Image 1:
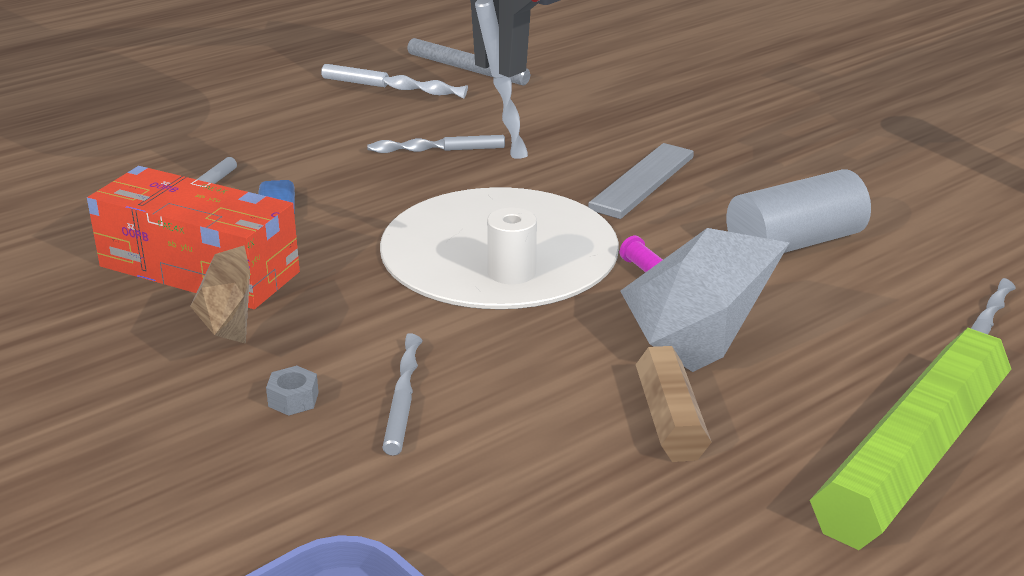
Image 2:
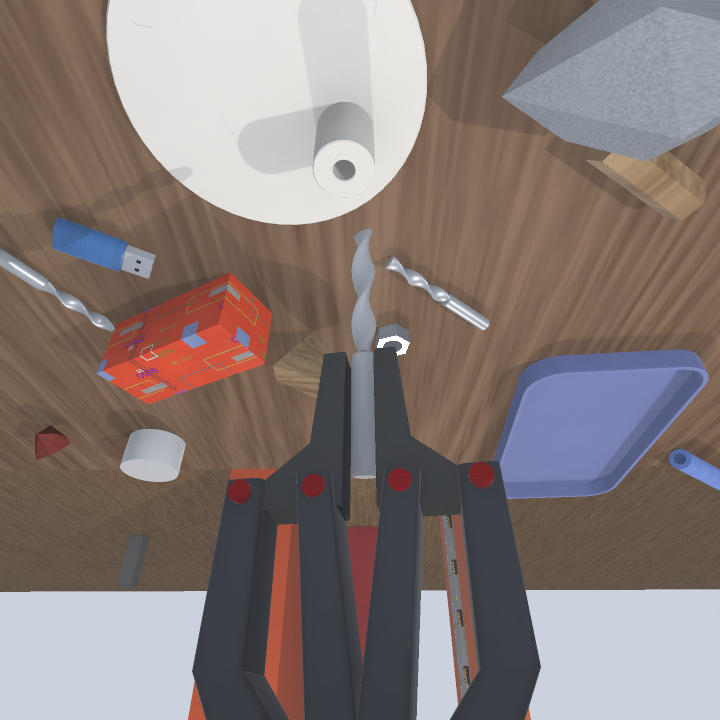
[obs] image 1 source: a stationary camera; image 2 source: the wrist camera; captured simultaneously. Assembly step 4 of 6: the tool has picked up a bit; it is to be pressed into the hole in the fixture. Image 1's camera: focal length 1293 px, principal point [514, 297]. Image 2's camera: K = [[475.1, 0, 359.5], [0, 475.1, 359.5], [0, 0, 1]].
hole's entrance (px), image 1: [512, 218]
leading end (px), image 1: [519, 156]
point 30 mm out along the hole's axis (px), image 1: [512, 150]
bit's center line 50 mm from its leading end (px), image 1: [493, 42]
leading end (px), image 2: [363, 234]
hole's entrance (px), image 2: [343, 170]
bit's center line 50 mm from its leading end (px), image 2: [364, 406]
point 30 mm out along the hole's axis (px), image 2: [341, 231]
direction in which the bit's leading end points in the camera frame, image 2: [0.00, -0.92, 0.38]
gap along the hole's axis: 30.0 mm
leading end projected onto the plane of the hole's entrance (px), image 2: [362, 173]
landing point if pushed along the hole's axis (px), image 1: [519, 225]
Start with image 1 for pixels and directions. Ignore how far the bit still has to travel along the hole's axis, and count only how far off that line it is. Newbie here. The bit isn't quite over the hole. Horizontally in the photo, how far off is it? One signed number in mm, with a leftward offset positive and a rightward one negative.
-2.8 mm
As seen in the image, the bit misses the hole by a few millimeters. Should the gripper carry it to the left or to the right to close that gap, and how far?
To the left, 2.8 mm
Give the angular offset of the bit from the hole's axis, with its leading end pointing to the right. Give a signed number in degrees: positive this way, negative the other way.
+11.3
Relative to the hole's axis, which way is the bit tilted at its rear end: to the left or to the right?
left
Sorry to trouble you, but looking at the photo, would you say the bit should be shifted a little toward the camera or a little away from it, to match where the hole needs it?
away
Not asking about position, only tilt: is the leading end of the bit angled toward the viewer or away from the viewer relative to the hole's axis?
away
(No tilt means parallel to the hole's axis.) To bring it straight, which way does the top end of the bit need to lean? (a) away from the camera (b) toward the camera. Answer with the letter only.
a
